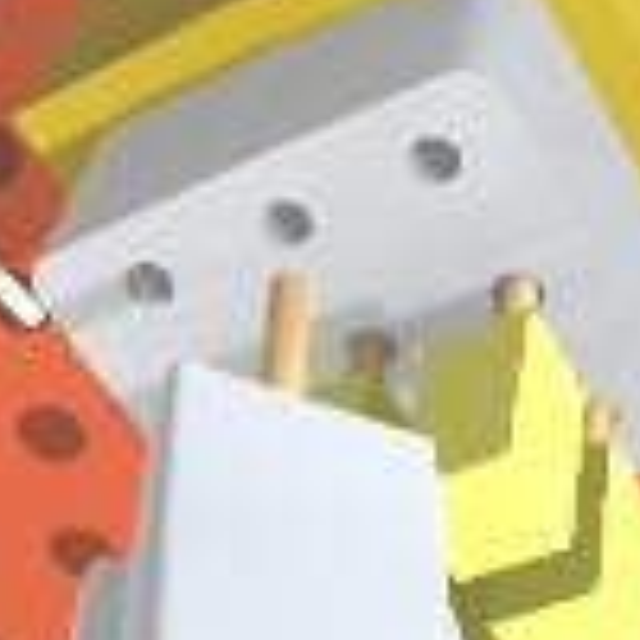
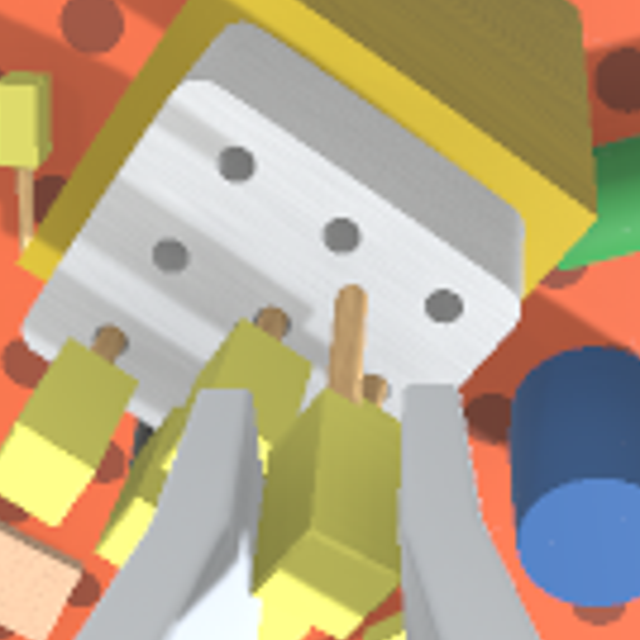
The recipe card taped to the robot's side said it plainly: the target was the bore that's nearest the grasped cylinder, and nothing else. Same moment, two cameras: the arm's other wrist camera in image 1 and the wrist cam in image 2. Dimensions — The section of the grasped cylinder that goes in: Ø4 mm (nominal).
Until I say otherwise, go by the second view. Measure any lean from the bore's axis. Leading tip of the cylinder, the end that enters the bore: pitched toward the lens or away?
Toward the lens

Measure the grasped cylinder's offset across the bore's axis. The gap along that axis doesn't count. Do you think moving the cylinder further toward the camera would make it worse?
No

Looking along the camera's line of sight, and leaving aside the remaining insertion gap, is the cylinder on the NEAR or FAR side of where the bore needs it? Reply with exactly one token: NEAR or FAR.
FAR

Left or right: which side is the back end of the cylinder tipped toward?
Right

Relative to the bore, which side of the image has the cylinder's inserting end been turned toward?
Left

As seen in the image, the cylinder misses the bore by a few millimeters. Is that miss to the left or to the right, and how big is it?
To the right, 3.6 mm

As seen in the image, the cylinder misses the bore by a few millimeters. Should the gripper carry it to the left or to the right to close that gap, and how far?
To the left, 3.6 mm

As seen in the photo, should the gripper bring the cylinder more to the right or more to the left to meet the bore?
It should bring it more to the left.
